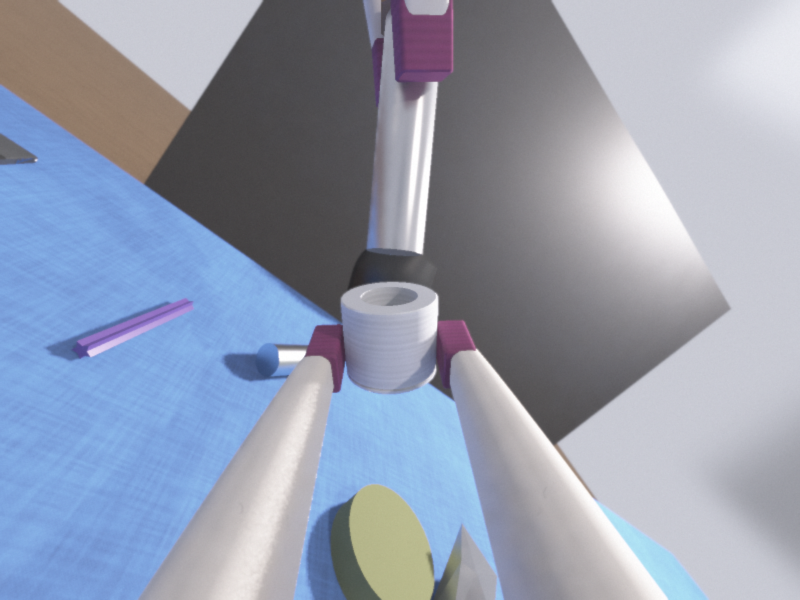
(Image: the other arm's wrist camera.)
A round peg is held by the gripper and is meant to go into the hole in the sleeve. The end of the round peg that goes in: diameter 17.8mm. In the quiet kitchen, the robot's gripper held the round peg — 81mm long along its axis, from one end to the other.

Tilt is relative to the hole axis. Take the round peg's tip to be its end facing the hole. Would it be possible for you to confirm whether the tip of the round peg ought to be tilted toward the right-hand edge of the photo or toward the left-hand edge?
It ought to be tilted toward the right-hand edge.
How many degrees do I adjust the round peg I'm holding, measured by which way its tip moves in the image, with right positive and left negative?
6°
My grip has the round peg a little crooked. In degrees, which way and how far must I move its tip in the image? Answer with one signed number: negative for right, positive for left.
-6°
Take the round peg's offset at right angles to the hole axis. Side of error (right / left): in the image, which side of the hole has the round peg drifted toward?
Right
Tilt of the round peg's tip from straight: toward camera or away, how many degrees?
Toward, 18°
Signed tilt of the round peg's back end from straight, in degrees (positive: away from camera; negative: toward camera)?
+18°
